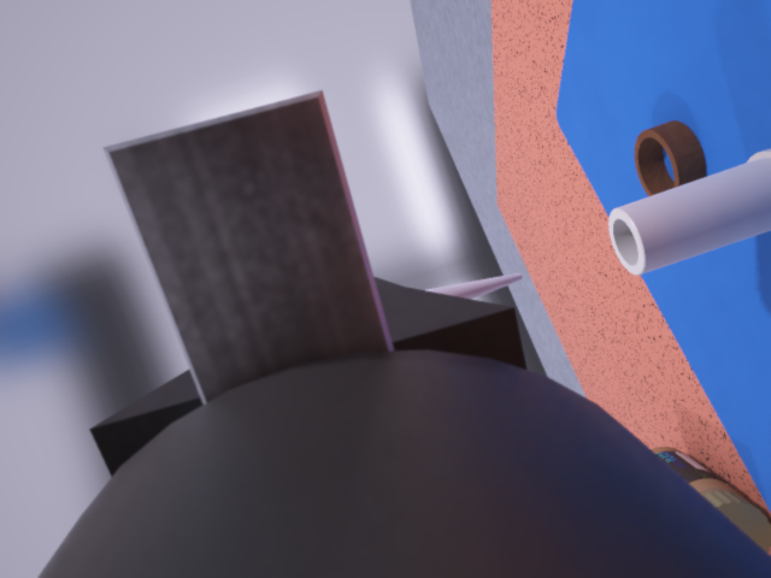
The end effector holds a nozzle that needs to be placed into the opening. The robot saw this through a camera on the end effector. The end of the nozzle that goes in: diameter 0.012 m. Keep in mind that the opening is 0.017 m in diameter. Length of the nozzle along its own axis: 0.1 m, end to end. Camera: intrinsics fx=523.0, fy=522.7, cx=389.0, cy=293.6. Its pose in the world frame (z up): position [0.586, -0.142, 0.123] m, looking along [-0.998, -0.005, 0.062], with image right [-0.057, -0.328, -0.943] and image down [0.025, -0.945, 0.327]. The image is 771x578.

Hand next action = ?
Swing the nozzle's back end 3.0° toward the bottom of the picture and 6.3° to the far side, pivoting on its tip. Move the nozzle 2.2 mm to the far side. Then guide it straight in.
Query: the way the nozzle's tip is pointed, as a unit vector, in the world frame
[-0.11, -0.06, -0.99]
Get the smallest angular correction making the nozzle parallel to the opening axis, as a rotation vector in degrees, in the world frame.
[3, -6, 0]
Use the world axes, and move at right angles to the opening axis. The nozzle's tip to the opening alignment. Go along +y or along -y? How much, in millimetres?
-y, 0.7 mm
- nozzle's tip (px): (520, 276)
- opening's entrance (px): (625, 242)
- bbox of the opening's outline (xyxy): [613, 218, 638, 265]
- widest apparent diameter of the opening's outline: 50 px
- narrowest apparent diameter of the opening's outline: 20 px
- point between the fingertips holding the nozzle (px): (348, 319)
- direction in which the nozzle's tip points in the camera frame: [0.96, -0.27, 0.04]
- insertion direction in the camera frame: [0.94, -0.33, -0.06]
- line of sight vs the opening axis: 69.0°
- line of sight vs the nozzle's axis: 73.3°
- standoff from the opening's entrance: 37.3 mm
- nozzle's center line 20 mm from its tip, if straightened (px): (465, 295)
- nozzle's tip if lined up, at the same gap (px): (520, 278)
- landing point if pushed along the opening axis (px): (627, 239)
